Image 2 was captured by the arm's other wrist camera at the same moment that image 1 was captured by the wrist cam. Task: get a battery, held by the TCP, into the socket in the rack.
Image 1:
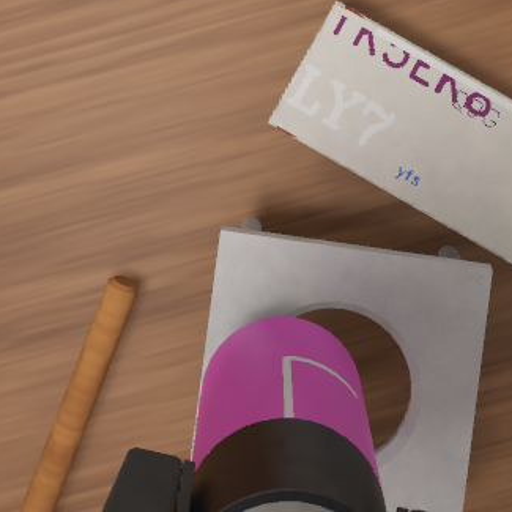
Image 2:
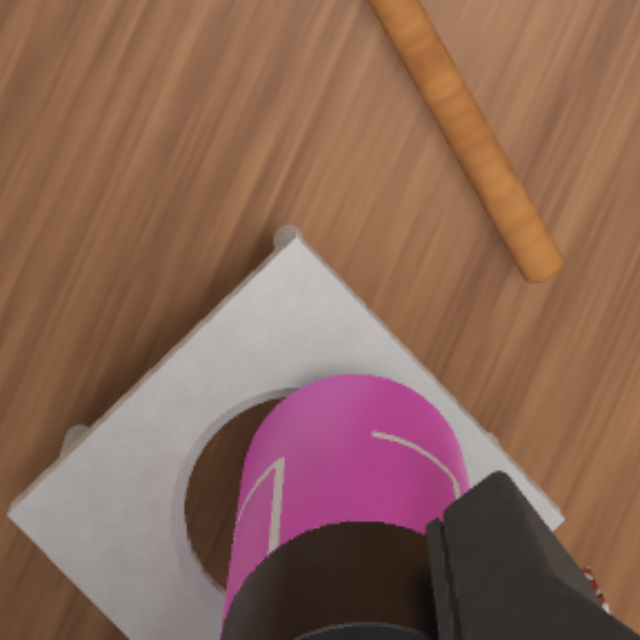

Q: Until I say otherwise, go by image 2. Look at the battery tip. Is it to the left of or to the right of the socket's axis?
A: right

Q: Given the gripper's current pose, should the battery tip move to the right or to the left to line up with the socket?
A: left

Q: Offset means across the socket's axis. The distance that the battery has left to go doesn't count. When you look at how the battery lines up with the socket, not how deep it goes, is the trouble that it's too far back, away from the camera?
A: No

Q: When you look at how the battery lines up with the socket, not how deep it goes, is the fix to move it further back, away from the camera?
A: Yes
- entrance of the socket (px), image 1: (332, 390)
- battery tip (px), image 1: (281, 394)
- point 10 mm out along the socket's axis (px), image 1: (333, 412)
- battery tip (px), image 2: (354, 485)
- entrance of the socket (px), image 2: (296, 512)
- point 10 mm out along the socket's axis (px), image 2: (299, 547)
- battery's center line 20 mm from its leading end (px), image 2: (357, 560)
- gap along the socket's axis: 7 mm
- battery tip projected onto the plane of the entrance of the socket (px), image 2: (350, 463)
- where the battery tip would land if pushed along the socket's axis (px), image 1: (282, 380)
